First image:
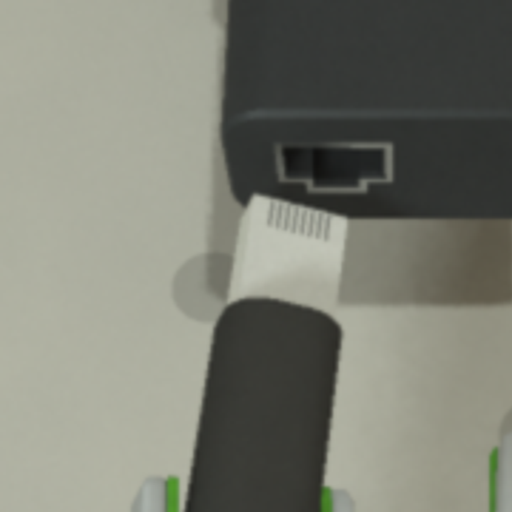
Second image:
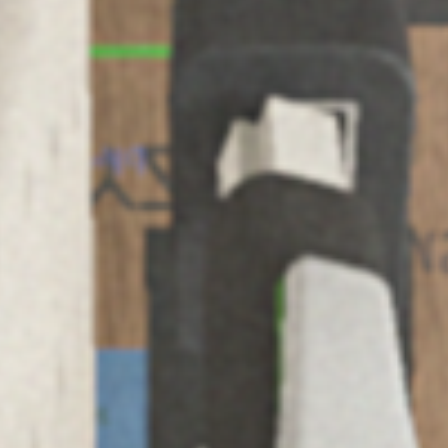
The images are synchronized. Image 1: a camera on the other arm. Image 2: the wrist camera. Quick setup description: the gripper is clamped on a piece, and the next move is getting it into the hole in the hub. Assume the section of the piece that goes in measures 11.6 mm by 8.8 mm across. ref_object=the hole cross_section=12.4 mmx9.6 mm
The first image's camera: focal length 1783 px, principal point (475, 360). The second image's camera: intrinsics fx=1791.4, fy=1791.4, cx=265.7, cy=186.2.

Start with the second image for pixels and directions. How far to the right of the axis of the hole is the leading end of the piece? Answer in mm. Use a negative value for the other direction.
-2.6
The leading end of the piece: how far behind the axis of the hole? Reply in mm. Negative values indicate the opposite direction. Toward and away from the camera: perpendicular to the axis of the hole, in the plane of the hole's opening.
-5.1
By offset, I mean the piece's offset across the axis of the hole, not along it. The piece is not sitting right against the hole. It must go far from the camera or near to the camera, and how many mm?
Far from the camera, by 5.1 mm.
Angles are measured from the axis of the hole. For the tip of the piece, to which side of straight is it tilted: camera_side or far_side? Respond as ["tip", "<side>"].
["tip", "far_side"]
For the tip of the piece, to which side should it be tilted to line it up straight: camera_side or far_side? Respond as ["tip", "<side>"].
["tip", "camera_side"]
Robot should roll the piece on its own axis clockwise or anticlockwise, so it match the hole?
anticlockwise
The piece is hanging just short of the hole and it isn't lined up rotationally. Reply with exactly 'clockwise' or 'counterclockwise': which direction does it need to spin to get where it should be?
counterclockwise
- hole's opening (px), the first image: (334, 162)
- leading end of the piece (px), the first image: (294, 217)
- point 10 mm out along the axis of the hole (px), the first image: (332, 235)
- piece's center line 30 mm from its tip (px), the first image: (261, 444)
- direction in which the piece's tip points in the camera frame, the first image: [0.08, -0.89, 0.44]
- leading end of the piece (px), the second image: (282, 155)
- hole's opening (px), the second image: (308, 160)
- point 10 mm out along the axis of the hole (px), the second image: (312, 220)
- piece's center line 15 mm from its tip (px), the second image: (289, 240)
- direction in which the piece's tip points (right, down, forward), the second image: [-0.04, -0.52, 0.85]
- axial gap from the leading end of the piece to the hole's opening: 5.9 mm
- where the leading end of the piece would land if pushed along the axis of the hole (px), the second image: (280, 121)
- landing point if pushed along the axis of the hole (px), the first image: (295, 175)
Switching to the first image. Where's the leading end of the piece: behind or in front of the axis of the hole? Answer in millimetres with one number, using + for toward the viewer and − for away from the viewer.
-3.3
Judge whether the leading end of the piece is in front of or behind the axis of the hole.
behind
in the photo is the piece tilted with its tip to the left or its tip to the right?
right
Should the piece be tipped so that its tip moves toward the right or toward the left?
Its tip should move toward the left.
